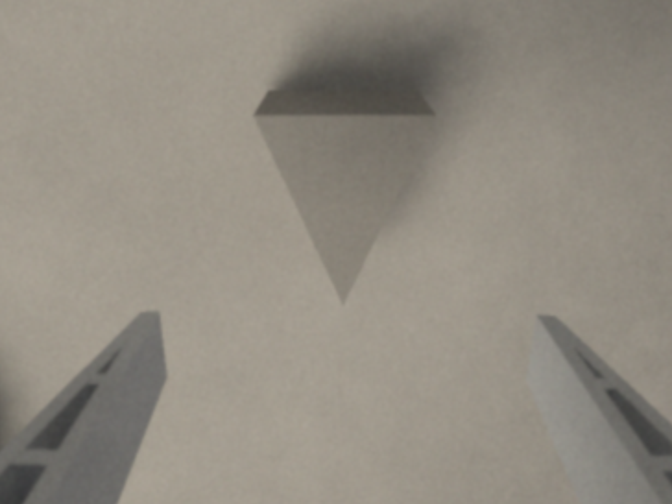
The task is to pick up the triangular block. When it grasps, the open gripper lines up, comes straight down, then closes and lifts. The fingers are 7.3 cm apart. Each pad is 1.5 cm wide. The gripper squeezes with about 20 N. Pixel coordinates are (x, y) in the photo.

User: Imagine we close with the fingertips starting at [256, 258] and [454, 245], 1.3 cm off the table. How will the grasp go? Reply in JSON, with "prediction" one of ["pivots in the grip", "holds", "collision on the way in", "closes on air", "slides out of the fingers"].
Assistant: {"prediction": "holds"}
